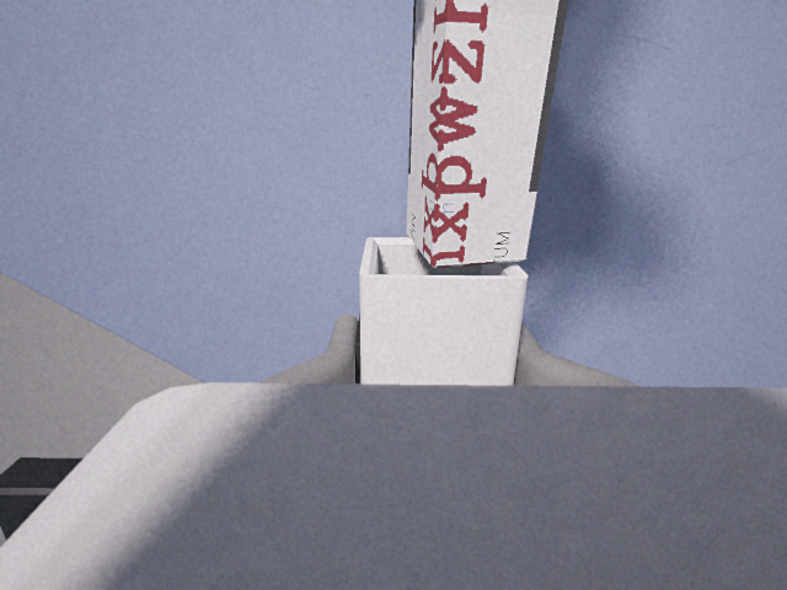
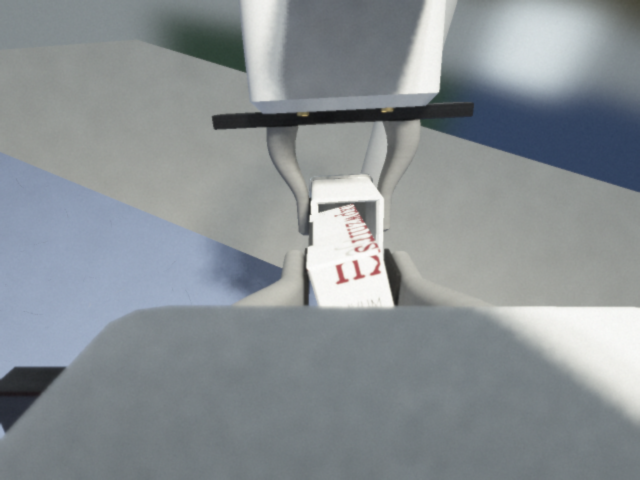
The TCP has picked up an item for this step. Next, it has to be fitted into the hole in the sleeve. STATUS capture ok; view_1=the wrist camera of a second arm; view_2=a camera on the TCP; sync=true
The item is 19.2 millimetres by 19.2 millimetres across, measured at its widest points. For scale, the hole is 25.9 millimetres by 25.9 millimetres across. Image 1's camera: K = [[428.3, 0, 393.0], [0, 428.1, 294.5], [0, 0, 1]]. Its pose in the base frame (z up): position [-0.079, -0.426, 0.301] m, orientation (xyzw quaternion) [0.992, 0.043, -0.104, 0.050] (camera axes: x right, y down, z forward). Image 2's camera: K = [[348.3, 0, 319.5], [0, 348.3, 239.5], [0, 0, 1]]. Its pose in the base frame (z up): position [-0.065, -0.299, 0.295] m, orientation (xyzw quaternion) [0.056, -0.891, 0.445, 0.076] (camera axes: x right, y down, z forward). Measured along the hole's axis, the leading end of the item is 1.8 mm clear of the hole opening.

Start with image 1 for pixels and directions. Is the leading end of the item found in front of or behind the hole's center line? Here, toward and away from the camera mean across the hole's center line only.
in front
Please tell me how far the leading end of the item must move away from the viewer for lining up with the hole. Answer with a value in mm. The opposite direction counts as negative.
0.8
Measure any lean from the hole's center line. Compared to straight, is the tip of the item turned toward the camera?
No
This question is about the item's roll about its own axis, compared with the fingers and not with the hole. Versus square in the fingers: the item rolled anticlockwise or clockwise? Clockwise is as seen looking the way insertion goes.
anticlockwise
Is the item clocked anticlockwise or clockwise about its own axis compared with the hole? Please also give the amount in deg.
anticlockwise, 12°
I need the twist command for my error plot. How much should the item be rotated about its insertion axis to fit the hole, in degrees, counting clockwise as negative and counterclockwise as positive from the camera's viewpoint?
-12°
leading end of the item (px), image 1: (461, 248)
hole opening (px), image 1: (436, 254)
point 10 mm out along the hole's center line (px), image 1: (438, 208)
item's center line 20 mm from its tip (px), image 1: (470, 149)
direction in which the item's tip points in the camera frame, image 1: [-0.02, 0.89, 0.45]
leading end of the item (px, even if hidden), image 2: (336, 230)
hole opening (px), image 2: (347, 231)
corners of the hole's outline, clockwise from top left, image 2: (317, 204), (377, 201), (376, 256), (320, 258)
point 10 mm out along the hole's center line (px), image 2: (350, 239)
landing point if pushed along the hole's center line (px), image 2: (336, 228)
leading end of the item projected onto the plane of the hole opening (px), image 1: (460, 257)
